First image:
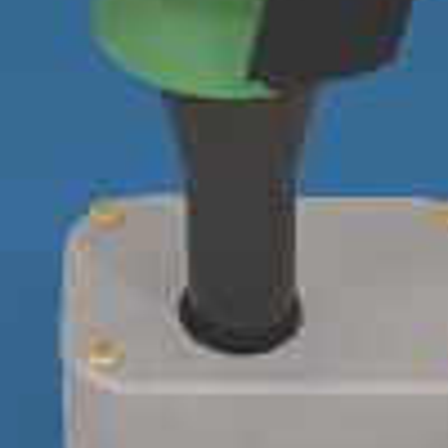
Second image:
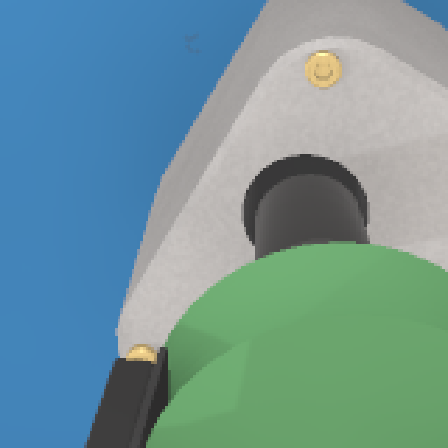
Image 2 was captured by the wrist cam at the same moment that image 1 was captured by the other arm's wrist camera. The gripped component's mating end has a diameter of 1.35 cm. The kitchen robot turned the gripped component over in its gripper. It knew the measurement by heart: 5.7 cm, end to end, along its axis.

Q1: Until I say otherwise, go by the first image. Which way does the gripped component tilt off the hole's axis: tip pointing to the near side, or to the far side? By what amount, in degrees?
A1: near side, 1°
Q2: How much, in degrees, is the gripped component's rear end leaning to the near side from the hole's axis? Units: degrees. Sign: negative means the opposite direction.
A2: -1
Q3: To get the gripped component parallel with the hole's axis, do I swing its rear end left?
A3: no
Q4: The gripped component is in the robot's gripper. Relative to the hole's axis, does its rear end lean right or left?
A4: left
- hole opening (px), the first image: (240, 310)
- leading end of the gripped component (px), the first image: (242, 295)
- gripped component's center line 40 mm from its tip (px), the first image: (238, 40)
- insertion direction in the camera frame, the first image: [-0.05, 0.70, 0.71]
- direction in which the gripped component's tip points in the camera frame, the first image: [0.00, 0.71, 0.70]
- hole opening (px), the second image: (305, 213)
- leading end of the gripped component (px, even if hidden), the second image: (308, 223)
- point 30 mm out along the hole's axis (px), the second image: (308, 332)
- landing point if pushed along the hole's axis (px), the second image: (308, 216)
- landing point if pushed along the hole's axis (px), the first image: (241, 307)
